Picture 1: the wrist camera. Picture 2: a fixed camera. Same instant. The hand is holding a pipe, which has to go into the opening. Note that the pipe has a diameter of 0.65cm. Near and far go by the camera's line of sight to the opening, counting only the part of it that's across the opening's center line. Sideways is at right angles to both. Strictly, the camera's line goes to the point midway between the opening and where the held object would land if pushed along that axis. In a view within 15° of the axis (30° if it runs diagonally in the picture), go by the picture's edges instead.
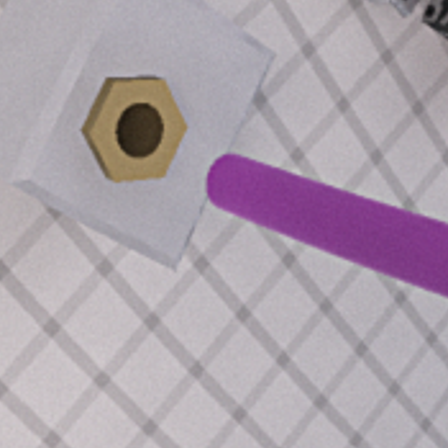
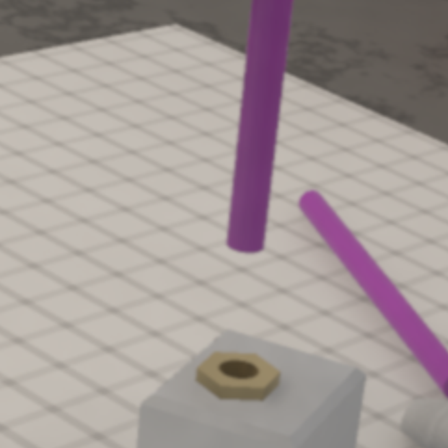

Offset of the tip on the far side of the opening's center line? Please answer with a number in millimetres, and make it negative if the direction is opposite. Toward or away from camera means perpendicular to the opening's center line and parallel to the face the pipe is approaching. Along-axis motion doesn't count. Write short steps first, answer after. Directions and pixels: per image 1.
Image 1: tip at (229, 182), opening at (139, 130)
Image 2: tip at (245, 245), opening at (238, 369)
Let g be the gap along the axis, d the offset away from image 1's camera, and s the offset downward in image 1
s ≈ 1.9 mm
In image 1 it looks 11.4 mm out along the axis: 0.5 g + 0.86 d - 0.01 s = 11.4
In image 2 it looks 20.9 mm out along the axis: 0.89 g - 0.1 d - 0.45 s = 20.9
Solving: g = 24.3 mm, d = -0.9 mm
=> -0.9
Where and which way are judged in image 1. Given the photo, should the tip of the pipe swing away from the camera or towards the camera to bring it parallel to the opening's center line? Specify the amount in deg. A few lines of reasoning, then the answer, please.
Tip at (229, 182)
30 mm back along its center line: (404, 245)
If it were straight, that would be at (404, 245)
The difference has a component of 0.0 px towards the camera
At about 7.71 px/mm, that's 0.0 / 7.71 = 0.0 mm
Its rear end leans asin(0.0 / 30) = 0° that way
=> 0 deg
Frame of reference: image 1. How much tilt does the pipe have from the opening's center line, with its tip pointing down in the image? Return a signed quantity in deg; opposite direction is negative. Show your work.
Tip at (229, 182)
30 mm back along its center line: (404, 245)
If it were straight, that would be at (404, 245)
The difference has a component of 0.0 px down in the image
At about 10.62 px/mm, that's 0.0 / 10.62 = 0.0 mm
Its rear end leans asin(0.0 / 30) = 0° that way
=> 0
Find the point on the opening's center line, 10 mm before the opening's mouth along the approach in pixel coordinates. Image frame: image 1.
(178, 145)
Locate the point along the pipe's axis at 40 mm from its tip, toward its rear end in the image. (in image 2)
(270, 15)
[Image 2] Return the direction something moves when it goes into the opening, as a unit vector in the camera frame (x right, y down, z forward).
[-0.15, 0.86, 0.49]
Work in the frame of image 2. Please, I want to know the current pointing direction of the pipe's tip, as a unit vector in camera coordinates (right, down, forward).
[-0.15, 0.86, 0.49]
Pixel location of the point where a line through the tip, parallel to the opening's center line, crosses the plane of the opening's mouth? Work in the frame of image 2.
(230, 372)
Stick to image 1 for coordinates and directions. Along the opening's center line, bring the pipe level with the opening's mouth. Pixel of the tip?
(129, 142)
